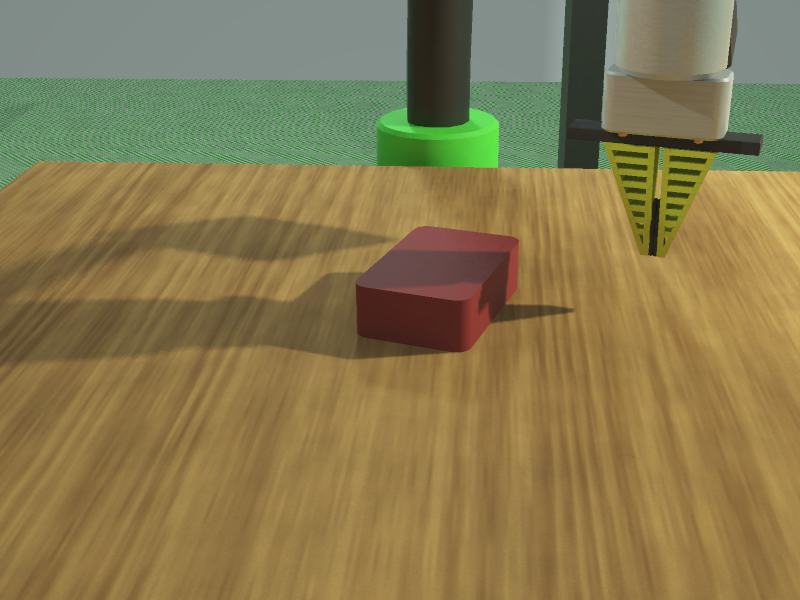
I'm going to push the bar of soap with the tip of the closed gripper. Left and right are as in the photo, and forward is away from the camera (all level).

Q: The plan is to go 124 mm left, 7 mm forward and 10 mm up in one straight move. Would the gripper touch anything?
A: No
